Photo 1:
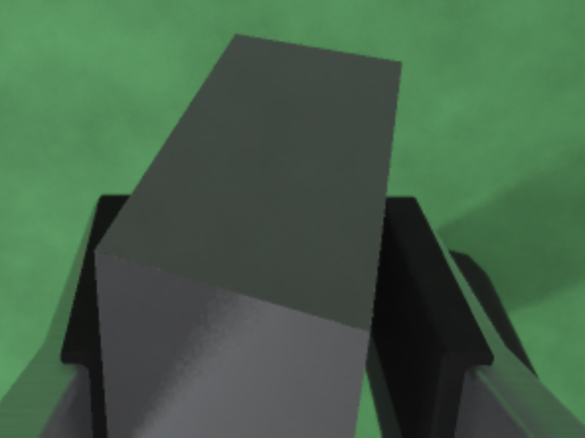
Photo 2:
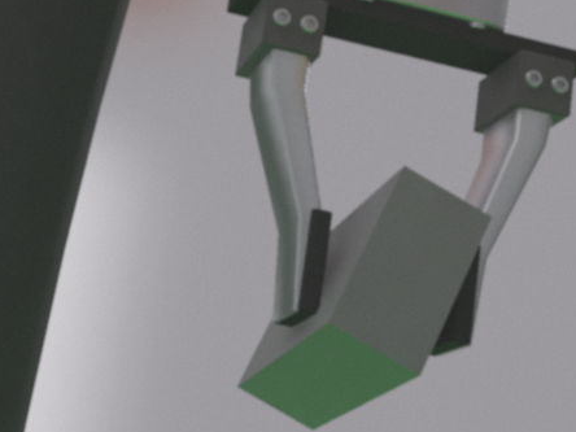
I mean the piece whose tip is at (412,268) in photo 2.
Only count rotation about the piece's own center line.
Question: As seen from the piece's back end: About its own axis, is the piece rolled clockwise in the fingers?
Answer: No
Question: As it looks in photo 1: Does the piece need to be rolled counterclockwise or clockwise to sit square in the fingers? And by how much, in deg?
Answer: 19.2° counterclockwise
